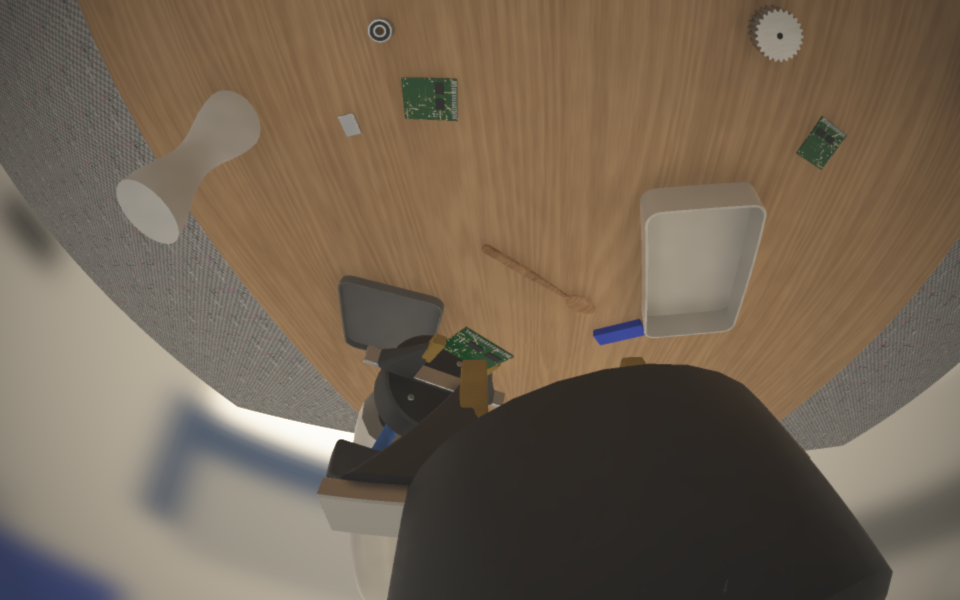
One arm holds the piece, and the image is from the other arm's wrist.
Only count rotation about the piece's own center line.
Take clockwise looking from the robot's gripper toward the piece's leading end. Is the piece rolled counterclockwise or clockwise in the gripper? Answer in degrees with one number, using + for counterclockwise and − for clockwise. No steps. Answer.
10
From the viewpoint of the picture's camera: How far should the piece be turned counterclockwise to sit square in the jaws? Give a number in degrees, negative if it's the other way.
10
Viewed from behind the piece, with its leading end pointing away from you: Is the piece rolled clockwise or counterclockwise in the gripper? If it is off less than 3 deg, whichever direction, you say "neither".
Counterclockwise
